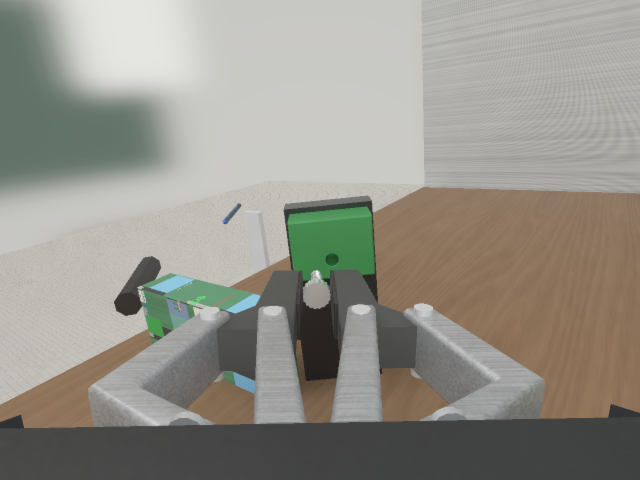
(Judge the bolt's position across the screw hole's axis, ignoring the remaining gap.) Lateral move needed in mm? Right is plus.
6.9 mm

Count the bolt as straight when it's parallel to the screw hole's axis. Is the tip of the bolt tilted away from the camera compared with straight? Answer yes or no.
yes
